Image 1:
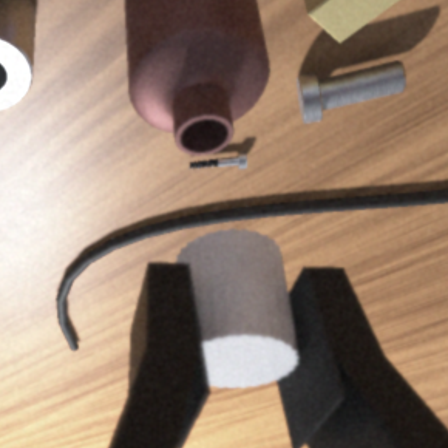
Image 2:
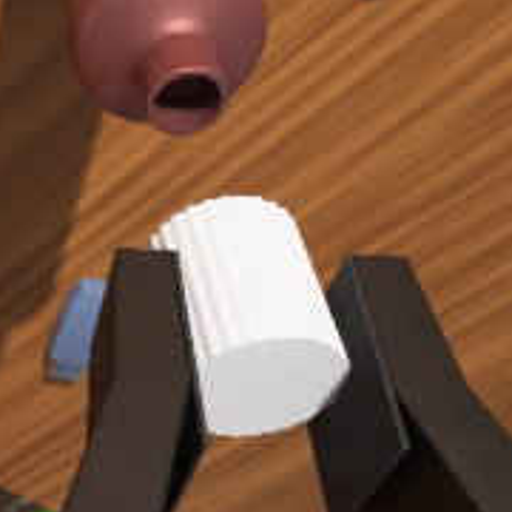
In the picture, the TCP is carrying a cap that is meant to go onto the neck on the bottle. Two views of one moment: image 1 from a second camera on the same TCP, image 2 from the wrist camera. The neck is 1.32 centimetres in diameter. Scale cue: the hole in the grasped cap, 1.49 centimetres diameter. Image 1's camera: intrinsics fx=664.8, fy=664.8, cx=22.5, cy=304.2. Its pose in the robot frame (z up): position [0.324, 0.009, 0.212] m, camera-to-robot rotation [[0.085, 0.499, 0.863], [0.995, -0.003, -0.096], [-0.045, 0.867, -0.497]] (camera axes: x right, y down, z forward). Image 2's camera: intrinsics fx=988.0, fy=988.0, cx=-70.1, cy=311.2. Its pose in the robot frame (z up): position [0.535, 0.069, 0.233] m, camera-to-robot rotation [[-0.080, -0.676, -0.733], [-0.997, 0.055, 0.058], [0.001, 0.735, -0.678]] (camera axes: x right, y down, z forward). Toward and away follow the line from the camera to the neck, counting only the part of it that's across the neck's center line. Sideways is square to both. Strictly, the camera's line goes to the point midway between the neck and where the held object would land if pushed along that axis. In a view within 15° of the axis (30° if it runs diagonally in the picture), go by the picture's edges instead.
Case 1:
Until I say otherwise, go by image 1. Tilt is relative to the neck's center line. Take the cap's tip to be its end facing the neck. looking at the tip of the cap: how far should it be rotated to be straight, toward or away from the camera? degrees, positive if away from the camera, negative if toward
-3°

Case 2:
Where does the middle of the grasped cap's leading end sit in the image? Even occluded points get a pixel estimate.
(227, 261)

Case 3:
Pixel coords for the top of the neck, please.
(204, 136)

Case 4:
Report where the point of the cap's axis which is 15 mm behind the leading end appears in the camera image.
(233, 324)

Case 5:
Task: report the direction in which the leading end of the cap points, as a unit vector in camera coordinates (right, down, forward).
[0.08, -0.84, 0.53]

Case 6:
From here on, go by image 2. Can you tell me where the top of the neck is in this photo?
(187, 103)

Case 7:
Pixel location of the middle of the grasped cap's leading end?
(219, 251)

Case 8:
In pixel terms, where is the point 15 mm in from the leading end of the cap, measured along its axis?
(245, 336)

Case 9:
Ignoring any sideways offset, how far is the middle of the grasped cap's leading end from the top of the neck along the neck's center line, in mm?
33.9 mm

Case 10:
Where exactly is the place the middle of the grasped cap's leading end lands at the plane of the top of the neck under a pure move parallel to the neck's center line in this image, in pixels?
(176, 103)

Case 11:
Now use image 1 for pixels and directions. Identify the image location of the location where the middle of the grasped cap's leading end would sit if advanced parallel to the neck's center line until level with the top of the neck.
(211, 136)

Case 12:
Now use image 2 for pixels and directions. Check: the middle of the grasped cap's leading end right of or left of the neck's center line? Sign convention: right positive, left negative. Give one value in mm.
-1.5

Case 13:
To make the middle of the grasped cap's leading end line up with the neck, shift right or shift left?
right
